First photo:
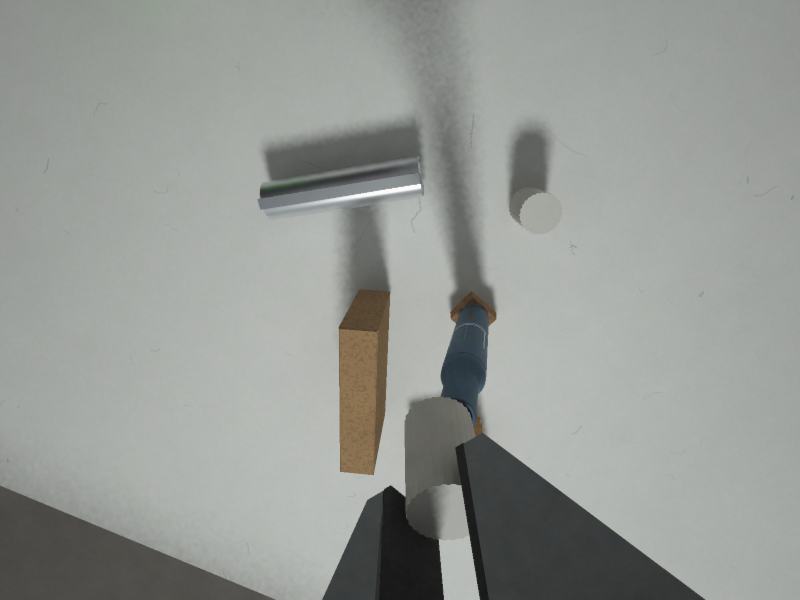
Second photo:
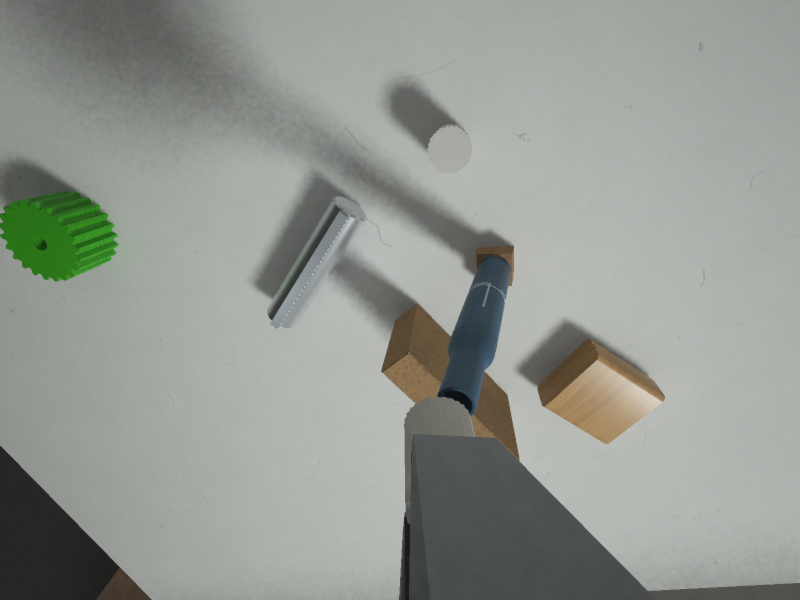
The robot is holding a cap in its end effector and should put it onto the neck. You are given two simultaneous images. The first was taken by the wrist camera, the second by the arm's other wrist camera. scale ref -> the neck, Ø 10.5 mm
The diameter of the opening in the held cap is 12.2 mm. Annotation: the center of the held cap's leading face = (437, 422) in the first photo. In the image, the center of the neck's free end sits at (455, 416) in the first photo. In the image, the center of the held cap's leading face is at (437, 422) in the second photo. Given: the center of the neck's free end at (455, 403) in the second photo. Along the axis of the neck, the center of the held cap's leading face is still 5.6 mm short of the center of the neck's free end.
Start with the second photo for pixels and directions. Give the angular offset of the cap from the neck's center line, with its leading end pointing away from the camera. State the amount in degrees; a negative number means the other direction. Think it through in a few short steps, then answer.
Leading end at (437, 422)
10 mm back along its center line: (441, 454)
If it were straight, that would be at (427, 453)
The difference has a component of 2.1 px closer to the camera
At about 3.01 px/mm, that's 2.1 / 3.01 = 0.7 mm
Its back end leans asin(0.7 / 10) = 4° that way, so its leading end points farther from the camera
=> 4

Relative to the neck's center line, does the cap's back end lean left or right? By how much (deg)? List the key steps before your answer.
Leading end at (437, 422)
10 mm back along its center line: (441, 454)
If it were straight, that would be at (427, 453)
The difference has a component of 13.6 px right
At about 4.49 px/mm, that's 13.6 / 4.49 = 3.0 mm
Its back end leans asin(3.0 / 10) = 17° that way, so its leading end points left
=> Right, 17°

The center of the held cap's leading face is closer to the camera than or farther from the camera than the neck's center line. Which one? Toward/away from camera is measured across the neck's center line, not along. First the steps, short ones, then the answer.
The second photo: leading end at (437, 422), neck at (455, 403)
The first photo: leading end at (437, 422), neck at (455, 416)
Let g be the gap along the axis, d the offset away from the second photo's camera, and s the offset to the right in the second photo
s ≈ -3.0 mm
In the second photo it looks 5.8 mm out along the axis: 0.67 g + 0.74 d + 0.02 s = 5.8
In the first photo it looks -4.1 mm across the axis (right is positive): -0.77 d + 0.64 s = -4.1
Solving: g = 5.6 mm, d = 2.8 mm
=> Farther
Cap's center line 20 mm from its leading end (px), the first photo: (446, 493)
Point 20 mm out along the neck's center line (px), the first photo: (447, 464)
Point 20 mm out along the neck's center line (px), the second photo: (438, 465)
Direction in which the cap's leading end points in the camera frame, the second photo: [0.00, -0.44, 0.90]
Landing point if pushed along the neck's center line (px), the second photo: (442, 407)
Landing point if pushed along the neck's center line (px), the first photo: (440, 411)

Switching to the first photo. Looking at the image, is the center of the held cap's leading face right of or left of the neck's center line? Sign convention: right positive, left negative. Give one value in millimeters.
-4.1
